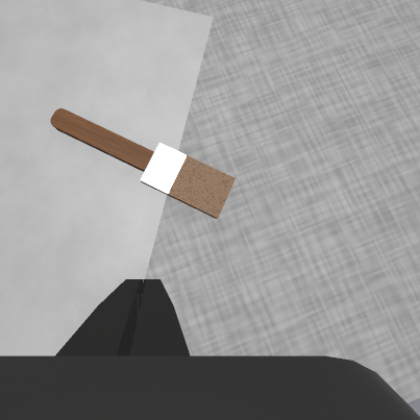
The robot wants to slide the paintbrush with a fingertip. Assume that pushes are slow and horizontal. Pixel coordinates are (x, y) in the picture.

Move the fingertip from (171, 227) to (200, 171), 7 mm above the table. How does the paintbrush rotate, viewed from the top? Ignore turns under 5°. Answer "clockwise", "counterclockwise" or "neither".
counterclockwise
